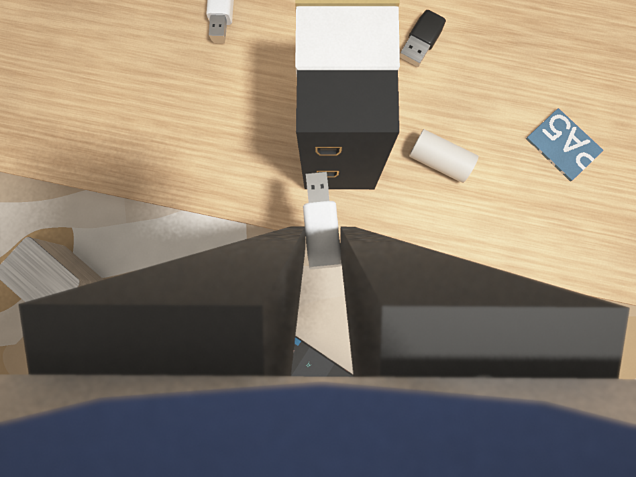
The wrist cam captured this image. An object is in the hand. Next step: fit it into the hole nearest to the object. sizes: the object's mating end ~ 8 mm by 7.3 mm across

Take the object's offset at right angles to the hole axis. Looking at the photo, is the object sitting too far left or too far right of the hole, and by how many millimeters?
Too far left, 4.7 mm
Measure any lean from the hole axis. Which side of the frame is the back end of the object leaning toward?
Right
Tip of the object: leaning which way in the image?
Left
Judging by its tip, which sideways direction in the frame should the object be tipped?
Right
